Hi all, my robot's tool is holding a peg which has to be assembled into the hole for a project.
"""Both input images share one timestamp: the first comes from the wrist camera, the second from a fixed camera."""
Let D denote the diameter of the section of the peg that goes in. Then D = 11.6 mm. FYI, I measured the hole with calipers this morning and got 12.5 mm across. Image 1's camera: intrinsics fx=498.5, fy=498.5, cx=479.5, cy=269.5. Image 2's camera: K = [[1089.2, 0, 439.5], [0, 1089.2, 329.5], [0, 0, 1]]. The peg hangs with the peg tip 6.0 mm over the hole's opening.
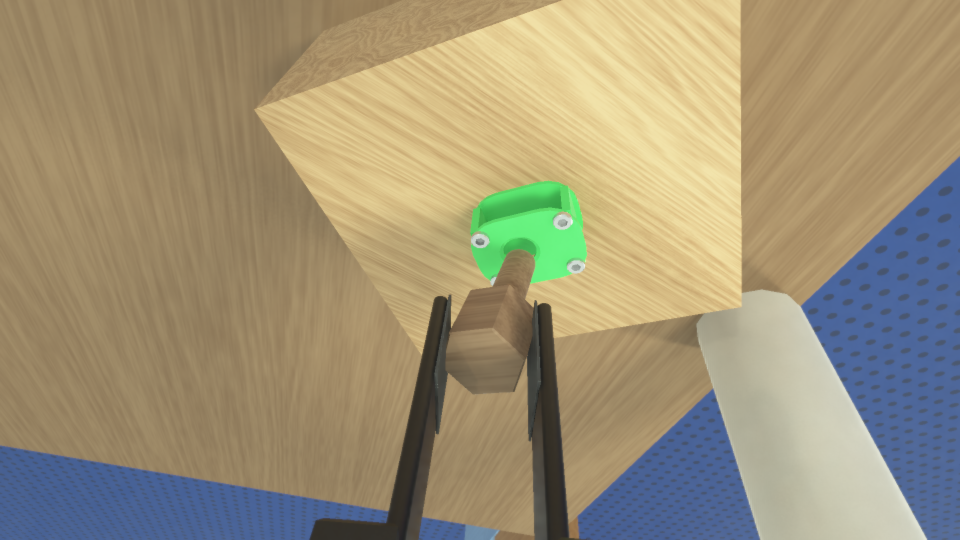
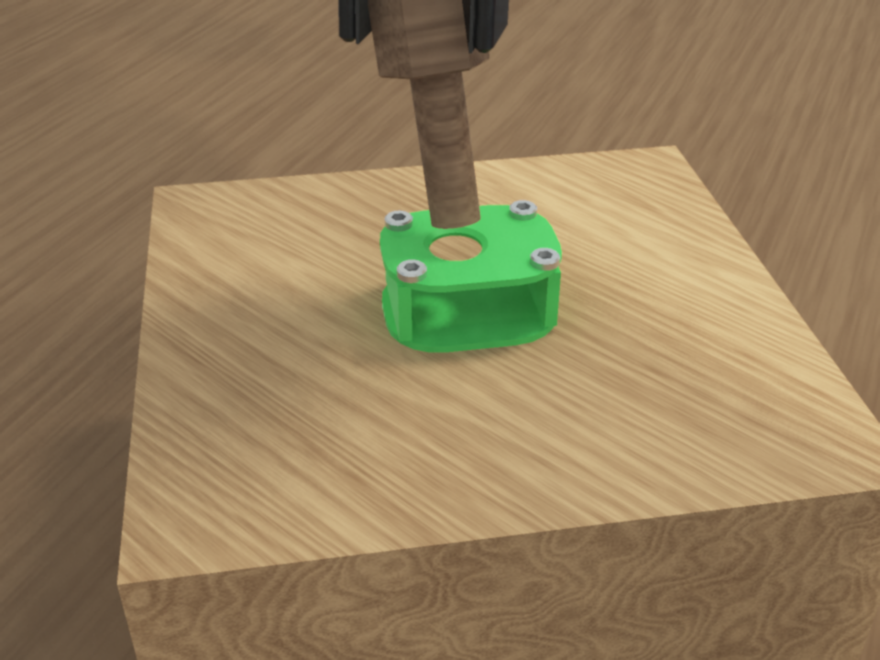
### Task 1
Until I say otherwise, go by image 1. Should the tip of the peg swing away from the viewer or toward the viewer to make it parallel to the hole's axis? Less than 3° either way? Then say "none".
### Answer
toward
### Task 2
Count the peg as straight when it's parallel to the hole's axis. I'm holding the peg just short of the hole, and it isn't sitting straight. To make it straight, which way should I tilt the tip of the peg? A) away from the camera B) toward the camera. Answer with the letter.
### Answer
B
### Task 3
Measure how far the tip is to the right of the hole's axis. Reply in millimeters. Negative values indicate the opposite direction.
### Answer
0.0
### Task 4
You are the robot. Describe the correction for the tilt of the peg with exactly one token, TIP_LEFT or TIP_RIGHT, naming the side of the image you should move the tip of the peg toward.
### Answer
TIP_LEFT
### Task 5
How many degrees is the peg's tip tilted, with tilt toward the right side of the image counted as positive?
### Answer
10°
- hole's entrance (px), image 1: x=519, y=252
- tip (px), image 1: x=519, y=263
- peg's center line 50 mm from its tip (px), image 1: x=488, y=346
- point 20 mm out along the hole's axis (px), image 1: x=519, y=290
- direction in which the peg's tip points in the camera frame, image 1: [0.24, -0.48, 0.84]
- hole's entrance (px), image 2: x=455, y=243
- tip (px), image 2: x=455, y=221
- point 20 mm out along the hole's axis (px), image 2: x=456, y=167
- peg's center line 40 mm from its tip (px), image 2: x=431, y=45
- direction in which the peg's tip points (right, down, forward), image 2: [0.14, 0.92, 0.36]
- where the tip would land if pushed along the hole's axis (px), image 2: x=455, y=243
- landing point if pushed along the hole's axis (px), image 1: x=520, y=252
